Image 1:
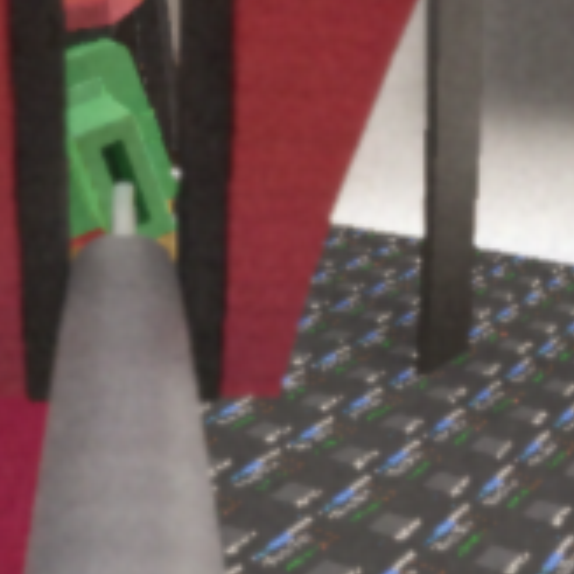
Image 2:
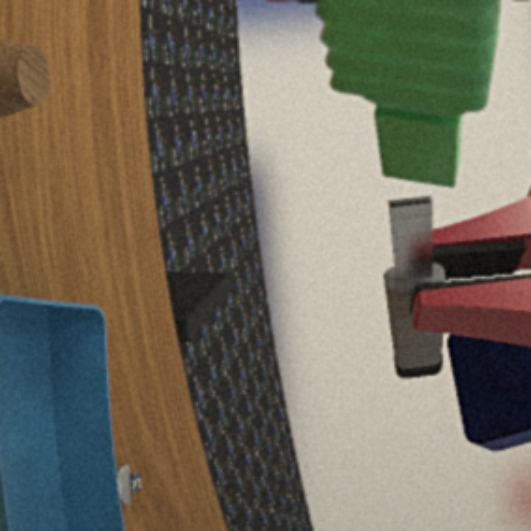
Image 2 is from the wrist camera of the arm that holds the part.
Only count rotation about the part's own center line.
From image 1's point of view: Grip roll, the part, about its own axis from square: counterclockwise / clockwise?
counterclockwise
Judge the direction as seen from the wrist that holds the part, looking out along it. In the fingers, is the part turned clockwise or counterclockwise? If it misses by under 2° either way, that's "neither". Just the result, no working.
clockwise
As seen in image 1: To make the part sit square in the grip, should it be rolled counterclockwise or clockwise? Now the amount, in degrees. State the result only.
13° clockwise
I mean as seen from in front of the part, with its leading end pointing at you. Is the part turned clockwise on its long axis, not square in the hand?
no
